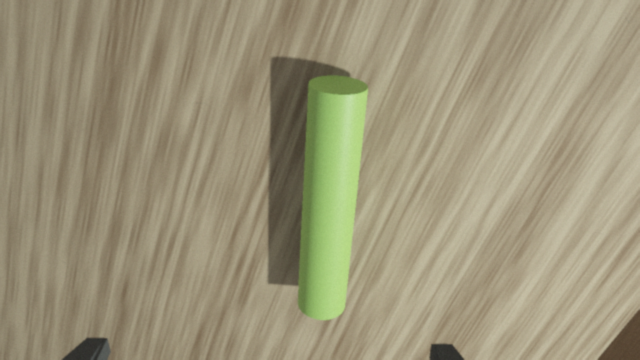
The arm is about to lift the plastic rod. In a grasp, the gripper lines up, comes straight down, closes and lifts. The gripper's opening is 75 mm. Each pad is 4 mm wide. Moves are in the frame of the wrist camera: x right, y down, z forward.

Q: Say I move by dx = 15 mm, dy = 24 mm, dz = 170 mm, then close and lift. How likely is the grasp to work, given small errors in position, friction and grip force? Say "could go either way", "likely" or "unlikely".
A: likely

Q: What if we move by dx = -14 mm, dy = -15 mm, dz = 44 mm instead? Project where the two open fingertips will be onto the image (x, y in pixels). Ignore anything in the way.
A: (119, 255) and (357, 259)

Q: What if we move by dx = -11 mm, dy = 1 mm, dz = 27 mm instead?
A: (110, 319) and (373, 324)

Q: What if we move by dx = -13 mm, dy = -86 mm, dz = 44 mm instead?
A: (123, 30) and (361, 33)

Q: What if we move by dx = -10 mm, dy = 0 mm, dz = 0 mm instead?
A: (66, 344) and (386, 350)

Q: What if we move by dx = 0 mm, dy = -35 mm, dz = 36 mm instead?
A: (156, 192) and (405, 196)

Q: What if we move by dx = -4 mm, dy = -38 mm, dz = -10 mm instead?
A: (72, 180) and (420, 186)

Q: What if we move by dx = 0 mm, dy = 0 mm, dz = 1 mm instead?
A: (110, 342) and (426, 348)
